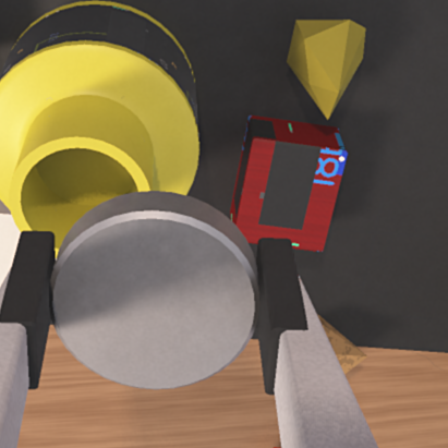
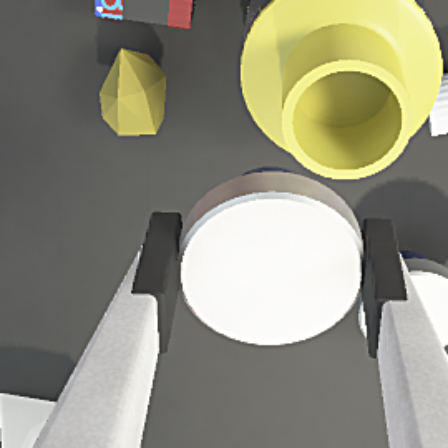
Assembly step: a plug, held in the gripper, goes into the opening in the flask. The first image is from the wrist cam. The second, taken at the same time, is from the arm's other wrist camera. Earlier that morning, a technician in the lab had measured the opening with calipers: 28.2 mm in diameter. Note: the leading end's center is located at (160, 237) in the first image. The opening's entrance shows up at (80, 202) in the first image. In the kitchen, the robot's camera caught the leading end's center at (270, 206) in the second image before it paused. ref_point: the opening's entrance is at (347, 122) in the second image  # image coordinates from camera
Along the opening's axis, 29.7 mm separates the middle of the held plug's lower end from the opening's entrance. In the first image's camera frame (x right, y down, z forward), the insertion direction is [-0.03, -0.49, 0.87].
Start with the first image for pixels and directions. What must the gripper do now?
Shift the plug 18.2 mm left and 9.5 mm to the far side. Then slide it straight in.
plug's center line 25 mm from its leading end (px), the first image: (154, 303)
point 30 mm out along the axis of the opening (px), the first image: (68, 268)
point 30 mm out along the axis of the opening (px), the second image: (355, 180)
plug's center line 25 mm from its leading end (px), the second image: (271, 271)
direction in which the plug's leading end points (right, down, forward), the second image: [-0.06, -0.54, 0.84]
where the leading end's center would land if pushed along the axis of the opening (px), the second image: (272, 147)
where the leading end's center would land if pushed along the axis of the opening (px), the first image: (161, 175)
